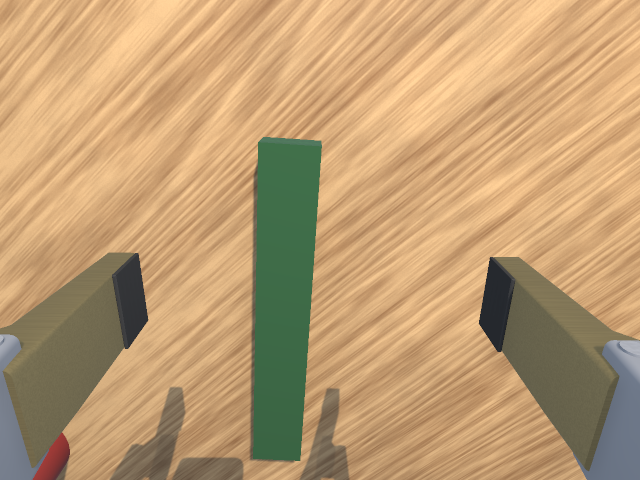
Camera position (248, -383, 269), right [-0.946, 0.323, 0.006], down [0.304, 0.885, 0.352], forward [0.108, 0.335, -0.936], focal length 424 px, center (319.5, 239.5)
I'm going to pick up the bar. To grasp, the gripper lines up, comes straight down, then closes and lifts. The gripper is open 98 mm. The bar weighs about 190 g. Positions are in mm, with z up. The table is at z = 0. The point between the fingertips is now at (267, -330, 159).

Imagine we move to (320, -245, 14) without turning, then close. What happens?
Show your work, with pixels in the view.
Open fingertips: (211, 318) and (353, 319)
Their height above the table: 14 mm
Way in: clear.
The fingers overlap it by 10 mm from their tips.
Width at the pads: 36 mm
Once gripped, the pads press on it head-on.
Weight: about 190 g
Center of mass: (283, 315), 2 mm horizontally from the middle of where it's gripped
The pads can hold that.
Answer: It's held firmly, and lifts cleanly.

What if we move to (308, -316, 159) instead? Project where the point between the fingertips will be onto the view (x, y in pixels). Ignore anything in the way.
(204, 367)

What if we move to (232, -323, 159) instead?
(437, 276)

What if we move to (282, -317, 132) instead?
(288, 297)

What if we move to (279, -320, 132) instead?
(293, 287)
